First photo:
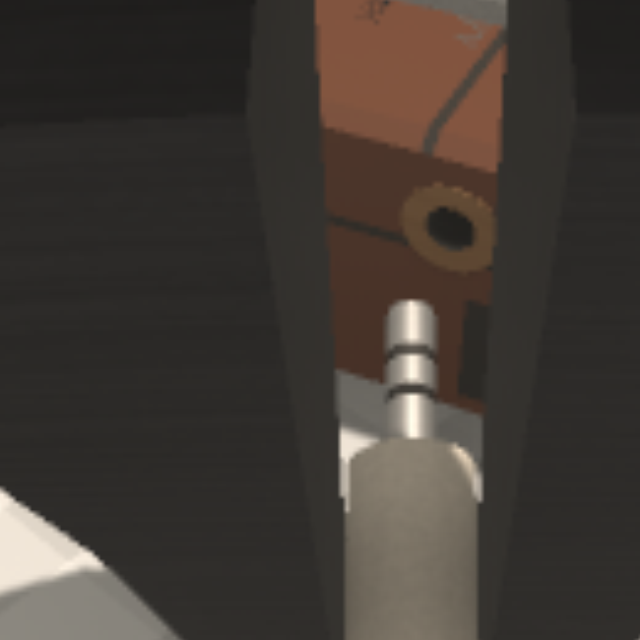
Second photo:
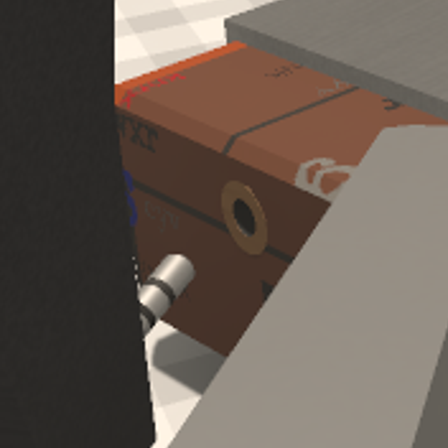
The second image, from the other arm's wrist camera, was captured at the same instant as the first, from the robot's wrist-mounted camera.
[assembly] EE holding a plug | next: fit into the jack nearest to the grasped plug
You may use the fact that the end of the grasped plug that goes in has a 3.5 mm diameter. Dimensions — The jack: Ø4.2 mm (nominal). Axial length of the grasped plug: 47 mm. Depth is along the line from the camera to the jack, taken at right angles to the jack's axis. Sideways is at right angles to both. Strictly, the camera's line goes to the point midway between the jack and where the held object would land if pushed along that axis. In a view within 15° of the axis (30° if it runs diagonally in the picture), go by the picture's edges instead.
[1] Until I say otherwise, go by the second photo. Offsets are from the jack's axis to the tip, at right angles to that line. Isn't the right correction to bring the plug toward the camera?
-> Yes

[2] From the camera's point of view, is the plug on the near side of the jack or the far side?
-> The far side.

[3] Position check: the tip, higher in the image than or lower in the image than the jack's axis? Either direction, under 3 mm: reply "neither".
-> neither

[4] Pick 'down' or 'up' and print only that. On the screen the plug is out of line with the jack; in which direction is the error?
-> down

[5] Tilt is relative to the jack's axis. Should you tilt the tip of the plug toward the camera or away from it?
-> toward

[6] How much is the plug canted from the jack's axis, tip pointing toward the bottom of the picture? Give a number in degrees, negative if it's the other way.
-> -23

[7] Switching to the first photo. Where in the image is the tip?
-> (411, 309)

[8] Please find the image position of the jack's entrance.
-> (450, 229)

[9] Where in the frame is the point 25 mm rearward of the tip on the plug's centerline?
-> (411, 610)

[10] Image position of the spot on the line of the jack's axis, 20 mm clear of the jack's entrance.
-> (345, 392)

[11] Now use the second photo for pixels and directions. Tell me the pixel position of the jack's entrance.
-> (244, 217)

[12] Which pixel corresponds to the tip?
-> (182, 264)

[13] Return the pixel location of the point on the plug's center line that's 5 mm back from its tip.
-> (155, 296)

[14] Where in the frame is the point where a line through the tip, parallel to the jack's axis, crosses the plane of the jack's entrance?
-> (246, 235)

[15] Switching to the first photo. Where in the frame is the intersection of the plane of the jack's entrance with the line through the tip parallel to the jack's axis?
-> (449, 249)

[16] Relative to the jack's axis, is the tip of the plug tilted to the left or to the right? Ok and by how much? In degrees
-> left, 26°

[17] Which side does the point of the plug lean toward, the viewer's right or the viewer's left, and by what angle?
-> The viewer's left, 26°

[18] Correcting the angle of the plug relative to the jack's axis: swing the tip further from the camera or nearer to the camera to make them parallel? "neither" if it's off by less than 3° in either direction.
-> further

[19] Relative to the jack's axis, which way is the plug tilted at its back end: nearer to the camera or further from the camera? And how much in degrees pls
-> further, 5°
